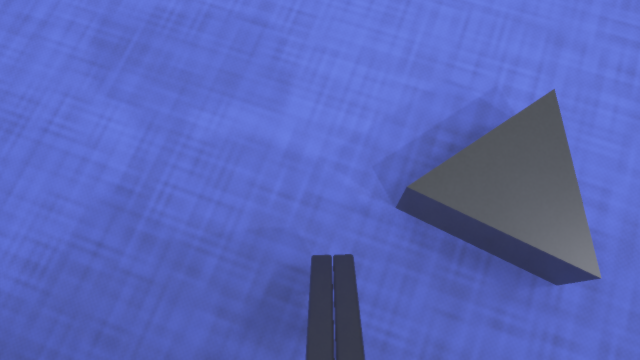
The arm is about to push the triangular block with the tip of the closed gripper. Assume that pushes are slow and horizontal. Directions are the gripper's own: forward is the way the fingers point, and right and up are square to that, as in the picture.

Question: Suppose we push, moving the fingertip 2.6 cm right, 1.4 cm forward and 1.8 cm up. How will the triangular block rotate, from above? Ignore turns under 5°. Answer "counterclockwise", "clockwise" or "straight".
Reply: clockwise
